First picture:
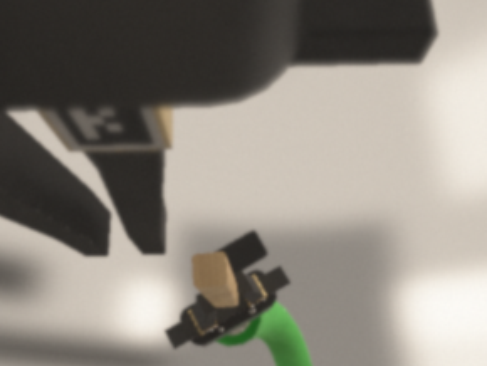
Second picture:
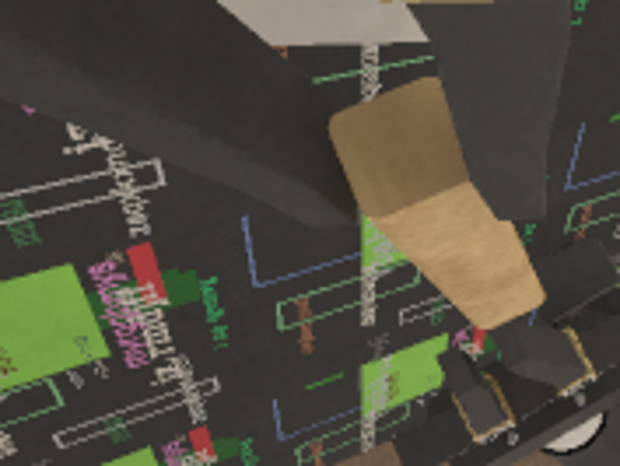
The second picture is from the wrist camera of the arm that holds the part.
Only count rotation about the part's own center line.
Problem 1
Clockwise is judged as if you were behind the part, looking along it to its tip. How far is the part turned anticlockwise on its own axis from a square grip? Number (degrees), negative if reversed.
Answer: 25
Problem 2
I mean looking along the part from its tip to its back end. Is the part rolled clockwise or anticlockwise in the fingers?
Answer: Clockwise
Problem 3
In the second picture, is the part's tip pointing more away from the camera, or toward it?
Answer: Away
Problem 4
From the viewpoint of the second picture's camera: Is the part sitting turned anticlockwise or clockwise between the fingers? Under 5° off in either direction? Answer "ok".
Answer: Anticlockwise
